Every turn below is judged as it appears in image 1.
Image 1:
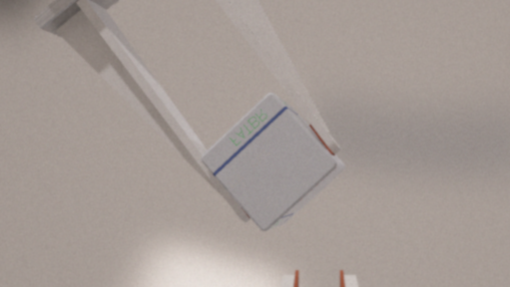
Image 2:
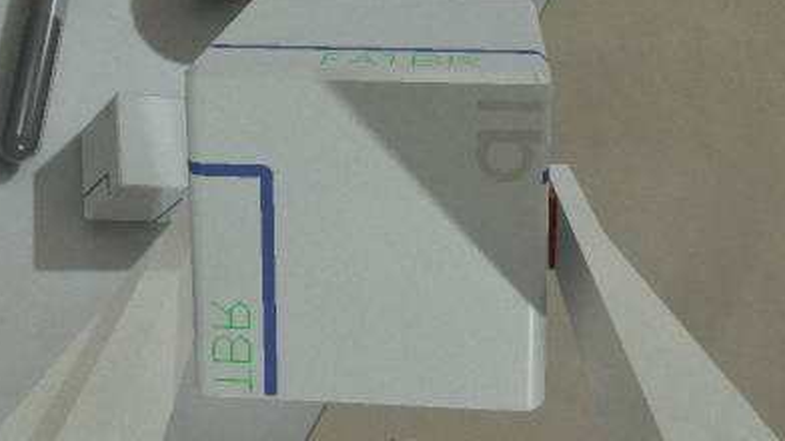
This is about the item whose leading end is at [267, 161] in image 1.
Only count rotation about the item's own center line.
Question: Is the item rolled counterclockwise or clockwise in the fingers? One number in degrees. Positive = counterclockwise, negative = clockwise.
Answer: +5
